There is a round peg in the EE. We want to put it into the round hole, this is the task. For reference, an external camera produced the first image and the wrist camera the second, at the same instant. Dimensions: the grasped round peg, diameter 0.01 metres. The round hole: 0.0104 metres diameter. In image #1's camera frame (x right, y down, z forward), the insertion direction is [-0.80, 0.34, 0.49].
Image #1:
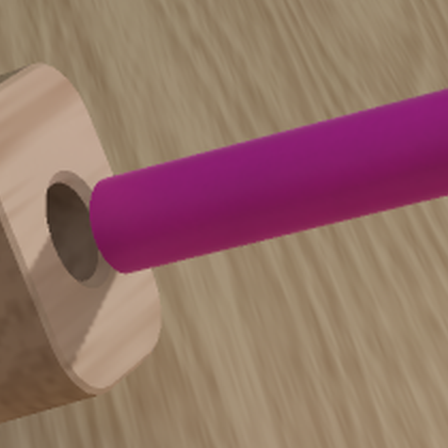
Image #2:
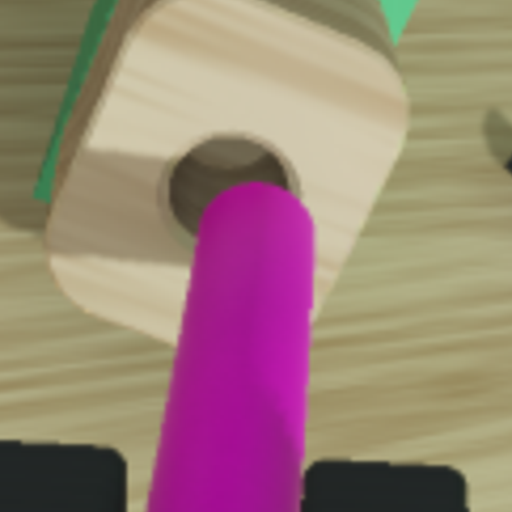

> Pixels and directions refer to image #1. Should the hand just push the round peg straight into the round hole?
No. Tilt the round peg's back end 3 degrees up in the image and 4 degrees farther from the camera, pivoting on its tip. Move the round peg 1 mm up in the image and 3 mm closer to the camera. Then guide it straight in.

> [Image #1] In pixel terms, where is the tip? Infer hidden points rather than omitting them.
(117,225)

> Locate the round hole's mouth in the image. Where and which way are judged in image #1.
(79,229)

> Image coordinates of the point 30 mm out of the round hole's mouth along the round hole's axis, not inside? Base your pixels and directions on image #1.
(333,149)

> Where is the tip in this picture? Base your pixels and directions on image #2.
(257,236)

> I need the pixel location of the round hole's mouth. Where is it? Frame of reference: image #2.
(229,197)

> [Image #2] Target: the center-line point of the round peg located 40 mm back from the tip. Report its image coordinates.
(225,499)

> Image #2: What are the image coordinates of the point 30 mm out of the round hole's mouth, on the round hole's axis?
(235,371)

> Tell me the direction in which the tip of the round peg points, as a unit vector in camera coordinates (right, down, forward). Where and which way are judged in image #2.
[-0.01, -0.46, 0.89]

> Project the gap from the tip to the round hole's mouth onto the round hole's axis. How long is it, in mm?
3 mm

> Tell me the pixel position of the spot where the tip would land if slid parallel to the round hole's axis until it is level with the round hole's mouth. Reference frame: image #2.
(256,223)

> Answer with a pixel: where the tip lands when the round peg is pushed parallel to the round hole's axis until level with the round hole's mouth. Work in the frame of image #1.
(96,232)
